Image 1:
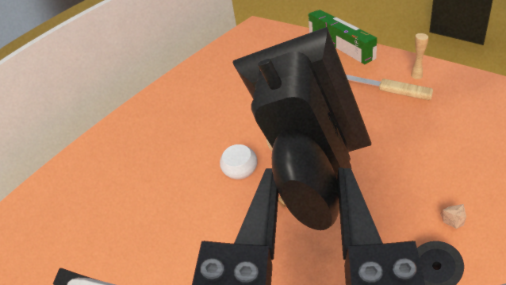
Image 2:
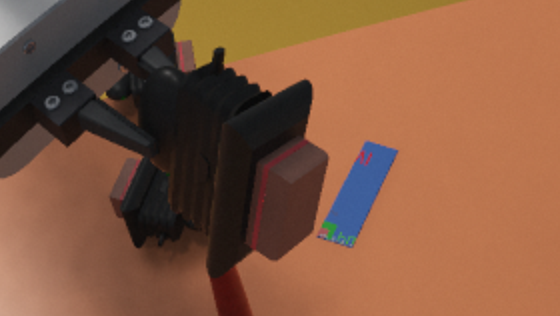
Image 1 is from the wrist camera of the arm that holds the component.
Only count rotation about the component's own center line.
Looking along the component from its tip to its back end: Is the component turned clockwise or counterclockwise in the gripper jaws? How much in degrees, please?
clockwise, 21.2 deg
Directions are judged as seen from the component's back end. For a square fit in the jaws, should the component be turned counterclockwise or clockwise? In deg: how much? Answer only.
clockwise, 21.2 deg
